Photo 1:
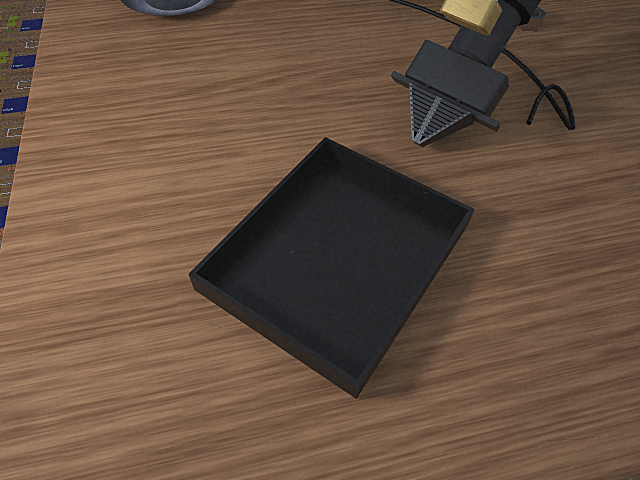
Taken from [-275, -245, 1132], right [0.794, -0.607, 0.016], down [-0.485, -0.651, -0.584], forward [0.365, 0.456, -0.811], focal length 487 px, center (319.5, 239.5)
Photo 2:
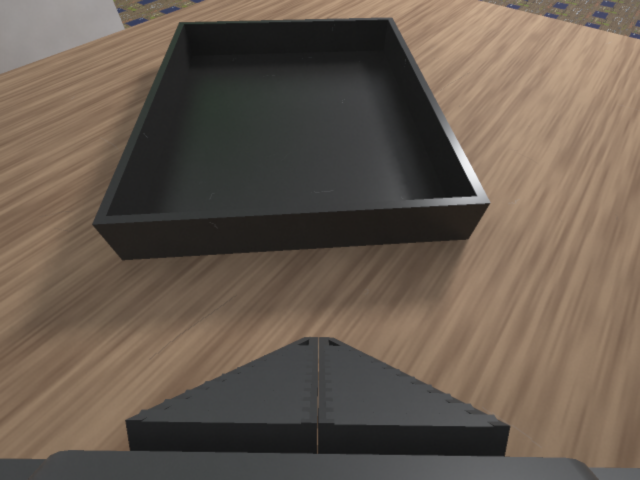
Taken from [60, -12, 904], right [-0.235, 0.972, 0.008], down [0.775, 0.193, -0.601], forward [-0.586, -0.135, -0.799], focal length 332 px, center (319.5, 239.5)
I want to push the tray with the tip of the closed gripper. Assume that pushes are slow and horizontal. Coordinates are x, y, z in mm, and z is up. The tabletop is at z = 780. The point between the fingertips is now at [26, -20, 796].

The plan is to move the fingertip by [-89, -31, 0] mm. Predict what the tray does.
It slides along with almost no turn.

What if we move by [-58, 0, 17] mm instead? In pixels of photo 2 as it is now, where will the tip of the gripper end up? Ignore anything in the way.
[354, 193]

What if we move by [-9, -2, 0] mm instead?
[318, 329]

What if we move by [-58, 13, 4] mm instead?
[382, 222]

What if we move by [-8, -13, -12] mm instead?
[289, 336]

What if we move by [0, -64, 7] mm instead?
[131, 302]

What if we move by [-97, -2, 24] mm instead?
[367, 119]
